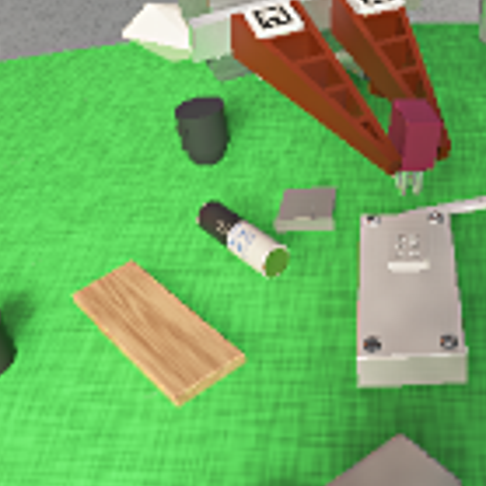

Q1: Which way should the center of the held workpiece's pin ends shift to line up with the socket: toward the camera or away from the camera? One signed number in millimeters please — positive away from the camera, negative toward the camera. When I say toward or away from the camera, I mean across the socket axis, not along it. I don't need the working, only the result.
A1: +13.9
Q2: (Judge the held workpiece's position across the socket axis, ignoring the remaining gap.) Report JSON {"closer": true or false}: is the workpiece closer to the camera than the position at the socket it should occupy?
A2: {"closer": true}
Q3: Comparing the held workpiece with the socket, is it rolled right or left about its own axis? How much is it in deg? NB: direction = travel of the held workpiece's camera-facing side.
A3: Can't tell exactly from this view: probably between 3.0° left and 39.0° right. A closer look or another angle would help.
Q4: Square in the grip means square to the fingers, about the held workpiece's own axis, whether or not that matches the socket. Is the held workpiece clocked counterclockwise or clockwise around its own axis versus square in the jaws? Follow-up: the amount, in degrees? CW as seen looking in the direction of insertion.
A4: Can't tell exactly from this view: probably between 42.0° clockwise and 1.0° counterclockwise. A closer look or another angle would help.
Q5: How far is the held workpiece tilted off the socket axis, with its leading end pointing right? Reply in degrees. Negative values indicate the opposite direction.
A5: -9.0
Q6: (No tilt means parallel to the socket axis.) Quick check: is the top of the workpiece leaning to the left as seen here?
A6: No.
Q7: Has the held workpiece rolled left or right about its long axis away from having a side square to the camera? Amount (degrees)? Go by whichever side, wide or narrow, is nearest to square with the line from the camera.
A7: Can't tell exactly from this view: probably between 5.0° left and 37.0° right. A closer look or another angle would help.
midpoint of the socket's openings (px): (407, 246)
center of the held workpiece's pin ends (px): (405, 185)
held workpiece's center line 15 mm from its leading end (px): (411, 146)
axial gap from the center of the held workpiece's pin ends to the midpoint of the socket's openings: 35.8 mm
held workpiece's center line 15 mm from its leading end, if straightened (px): (404, 146)
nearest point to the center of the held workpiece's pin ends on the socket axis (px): (404, 164)
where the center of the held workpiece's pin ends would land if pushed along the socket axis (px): (408, 268)
